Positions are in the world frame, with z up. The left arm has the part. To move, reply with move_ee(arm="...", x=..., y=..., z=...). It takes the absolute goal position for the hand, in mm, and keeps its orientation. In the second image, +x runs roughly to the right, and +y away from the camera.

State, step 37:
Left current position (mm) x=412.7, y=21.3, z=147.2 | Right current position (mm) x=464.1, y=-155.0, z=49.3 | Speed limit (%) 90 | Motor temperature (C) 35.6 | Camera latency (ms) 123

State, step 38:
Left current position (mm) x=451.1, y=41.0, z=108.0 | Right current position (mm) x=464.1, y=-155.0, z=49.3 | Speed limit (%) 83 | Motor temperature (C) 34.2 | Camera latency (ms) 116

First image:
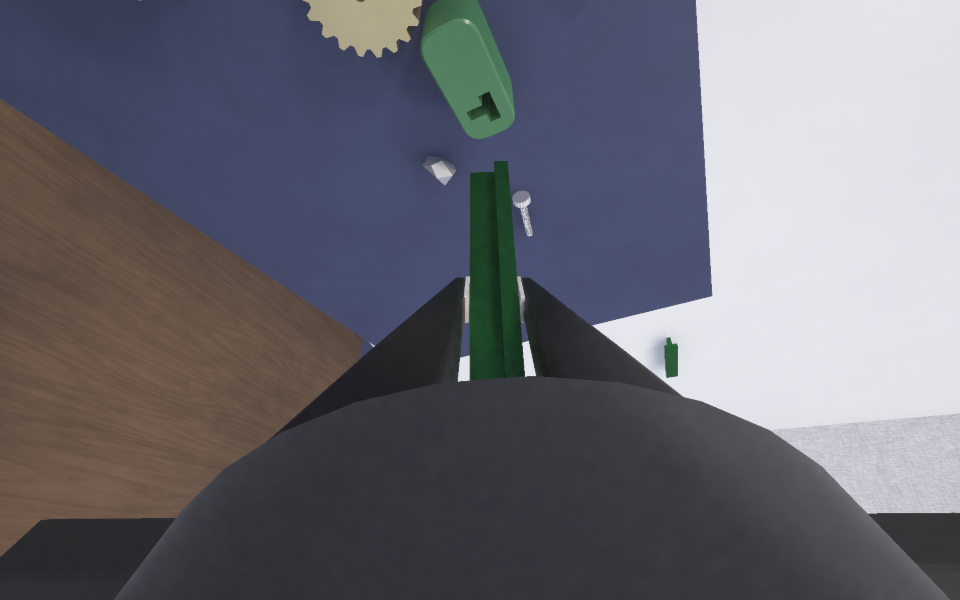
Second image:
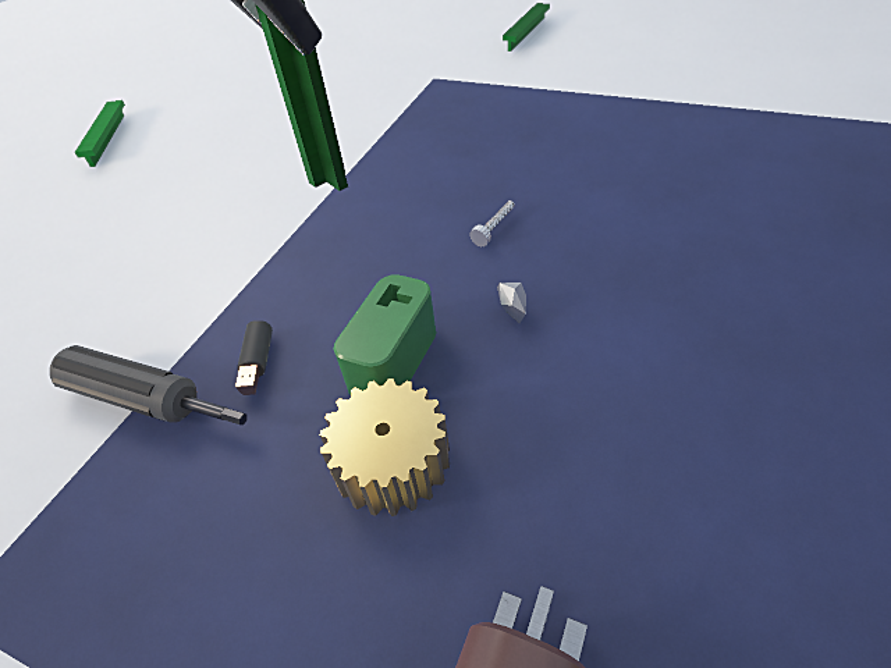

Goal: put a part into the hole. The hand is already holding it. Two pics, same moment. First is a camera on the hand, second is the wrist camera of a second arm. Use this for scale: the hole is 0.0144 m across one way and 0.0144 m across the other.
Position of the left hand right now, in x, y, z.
x=451.1, y=41.0, z=108.0
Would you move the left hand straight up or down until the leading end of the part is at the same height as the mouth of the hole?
move_ee(arm="left", x=451.1, y=41.0, z=40.1)
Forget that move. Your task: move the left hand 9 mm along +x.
move_ee(arm="left", x=460.1, y=41.0, z=108.0)
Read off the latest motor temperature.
34.2 C
